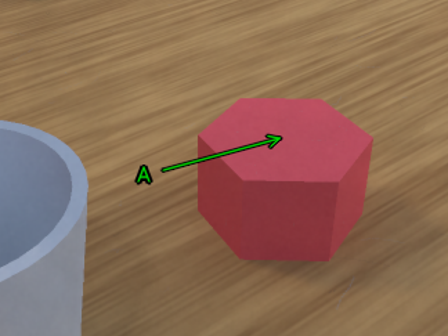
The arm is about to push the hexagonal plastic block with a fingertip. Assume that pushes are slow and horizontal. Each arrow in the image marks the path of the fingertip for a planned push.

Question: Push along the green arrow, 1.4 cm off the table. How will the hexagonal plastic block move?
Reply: It slides, and turns clockwise by about 45° (seen from above).
